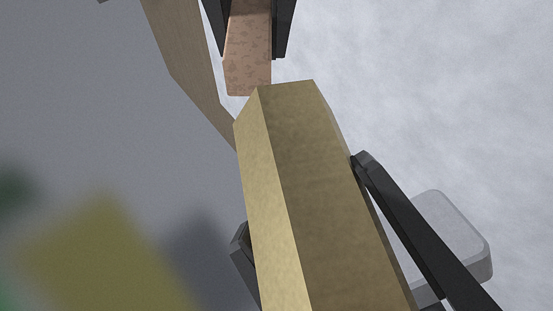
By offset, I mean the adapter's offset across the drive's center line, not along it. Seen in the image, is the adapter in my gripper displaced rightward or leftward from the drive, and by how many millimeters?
Rightward, 7.3 mm
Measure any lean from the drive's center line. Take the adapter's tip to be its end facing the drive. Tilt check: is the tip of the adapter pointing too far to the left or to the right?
left
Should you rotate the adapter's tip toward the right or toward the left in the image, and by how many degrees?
Toward the right, 11.5°
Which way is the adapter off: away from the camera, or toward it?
away
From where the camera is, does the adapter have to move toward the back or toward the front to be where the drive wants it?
front
